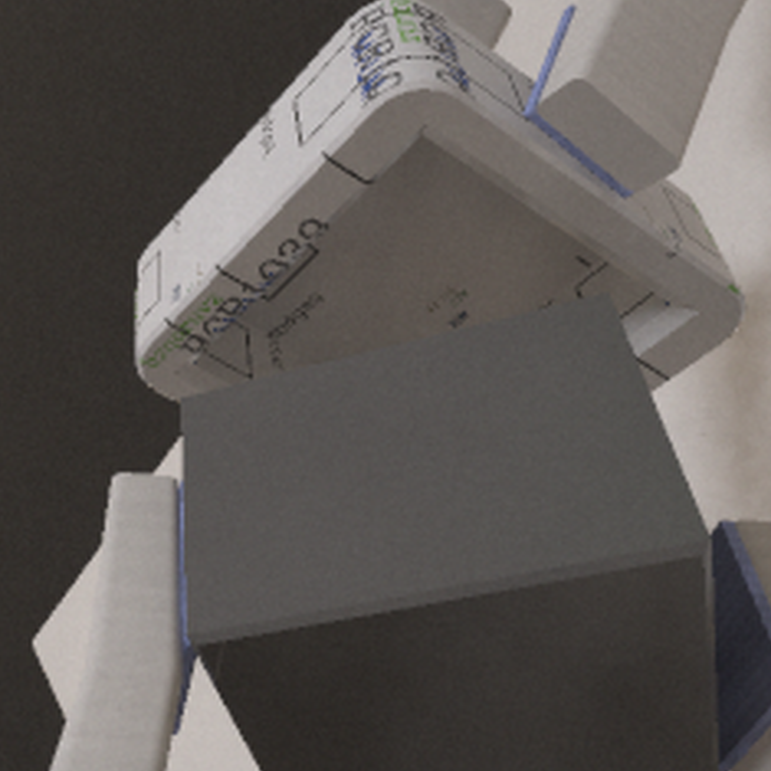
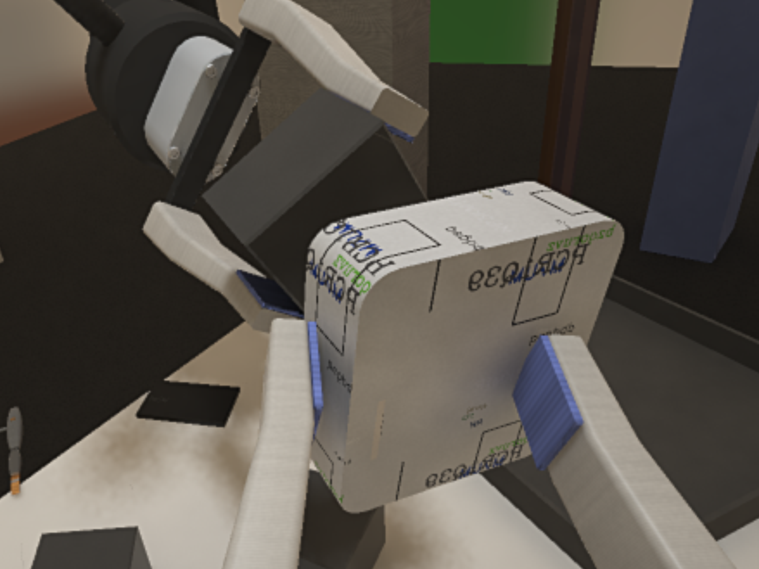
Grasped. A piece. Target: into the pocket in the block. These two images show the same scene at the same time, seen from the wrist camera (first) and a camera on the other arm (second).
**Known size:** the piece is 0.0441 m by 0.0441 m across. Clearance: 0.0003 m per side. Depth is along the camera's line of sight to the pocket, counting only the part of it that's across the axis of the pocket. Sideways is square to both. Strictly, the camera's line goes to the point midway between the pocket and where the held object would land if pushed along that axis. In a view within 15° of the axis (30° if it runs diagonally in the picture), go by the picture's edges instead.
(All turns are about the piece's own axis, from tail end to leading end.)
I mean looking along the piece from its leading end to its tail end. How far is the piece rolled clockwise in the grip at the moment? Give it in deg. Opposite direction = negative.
25
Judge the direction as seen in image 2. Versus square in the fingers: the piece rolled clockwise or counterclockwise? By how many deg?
25 degrees clockwise
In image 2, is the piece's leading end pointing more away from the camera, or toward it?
toward
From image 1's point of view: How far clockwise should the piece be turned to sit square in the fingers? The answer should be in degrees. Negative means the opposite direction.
25
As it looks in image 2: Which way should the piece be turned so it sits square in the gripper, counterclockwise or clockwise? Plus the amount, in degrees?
25 degrees counterclockwise
